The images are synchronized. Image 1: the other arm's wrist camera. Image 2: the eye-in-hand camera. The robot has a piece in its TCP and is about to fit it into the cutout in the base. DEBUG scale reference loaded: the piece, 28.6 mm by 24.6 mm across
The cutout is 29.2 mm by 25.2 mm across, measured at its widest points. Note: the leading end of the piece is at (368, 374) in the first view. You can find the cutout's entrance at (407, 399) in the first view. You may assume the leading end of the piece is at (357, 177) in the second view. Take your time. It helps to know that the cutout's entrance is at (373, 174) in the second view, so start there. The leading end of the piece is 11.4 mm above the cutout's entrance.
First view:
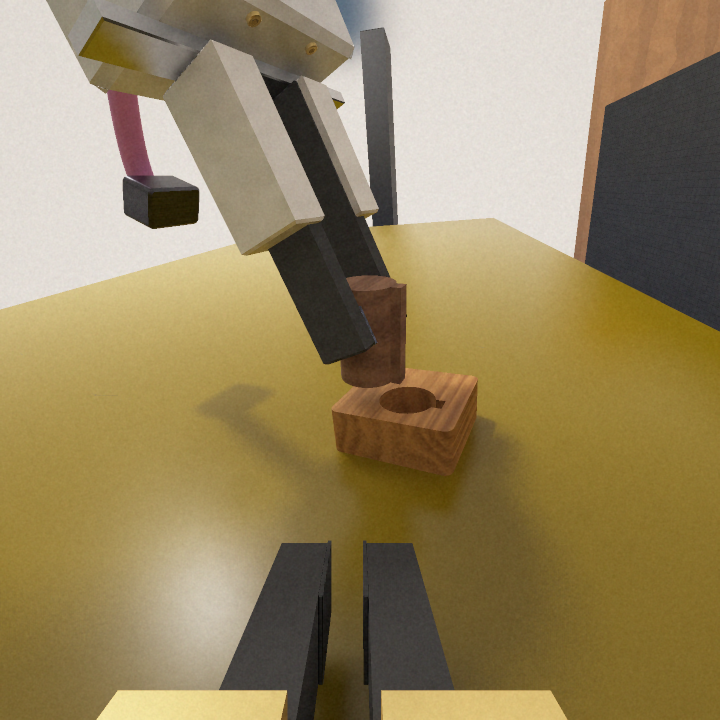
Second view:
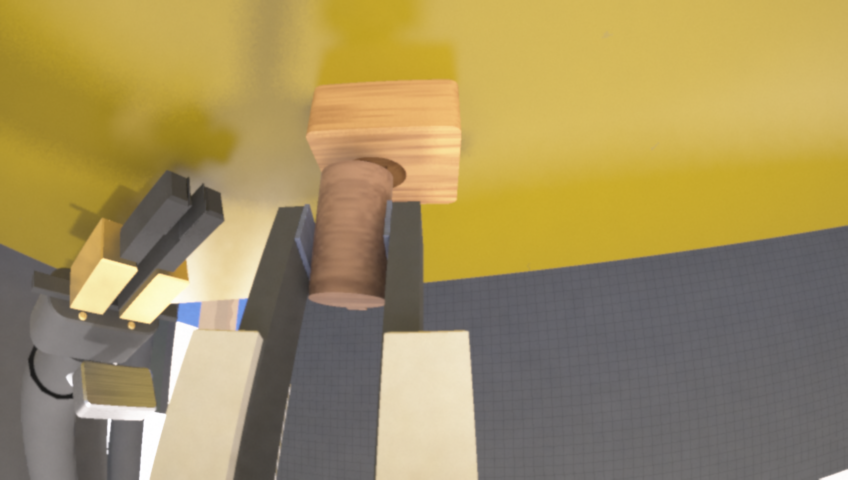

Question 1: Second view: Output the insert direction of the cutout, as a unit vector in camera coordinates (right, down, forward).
[0.00, -0.92, 0.38]

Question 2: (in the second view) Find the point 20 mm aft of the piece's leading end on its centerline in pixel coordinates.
(352, 233)

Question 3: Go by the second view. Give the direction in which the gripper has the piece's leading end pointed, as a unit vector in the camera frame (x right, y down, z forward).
[0.02, -0.95, 0.32]

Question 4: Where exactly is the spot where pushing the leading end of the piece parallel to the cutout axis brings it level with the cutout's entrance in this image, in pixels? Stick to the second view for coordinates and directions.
(359, 150)

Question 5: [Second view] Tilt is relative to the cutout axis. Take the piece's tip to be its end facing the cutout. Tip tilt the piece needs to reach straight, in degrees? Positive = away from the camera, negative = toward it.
+4°

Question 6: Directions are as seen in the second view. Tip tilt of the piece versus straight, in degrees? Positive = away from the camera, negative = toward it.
-4°

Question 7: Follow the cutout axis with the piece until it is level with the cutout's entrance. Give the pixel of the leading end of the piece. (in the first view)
(370, 396)

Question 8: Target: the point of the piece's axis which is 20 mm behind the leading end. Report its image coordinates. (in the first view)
(367, 333)

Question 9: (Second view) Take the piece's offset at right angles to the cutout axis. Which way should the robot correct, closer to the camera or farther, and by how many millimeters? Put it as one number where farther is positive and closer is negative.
+16.1 mm

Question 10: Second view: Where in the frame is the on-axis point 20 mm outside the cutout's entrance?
(371, 221)

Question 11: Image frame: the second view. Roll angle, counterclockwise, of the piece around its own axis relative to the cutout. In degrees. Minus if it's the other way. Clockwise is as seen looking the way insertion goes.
1

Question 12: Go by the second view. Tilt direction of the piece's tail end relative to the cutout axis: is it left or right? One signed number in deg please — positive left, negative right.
1
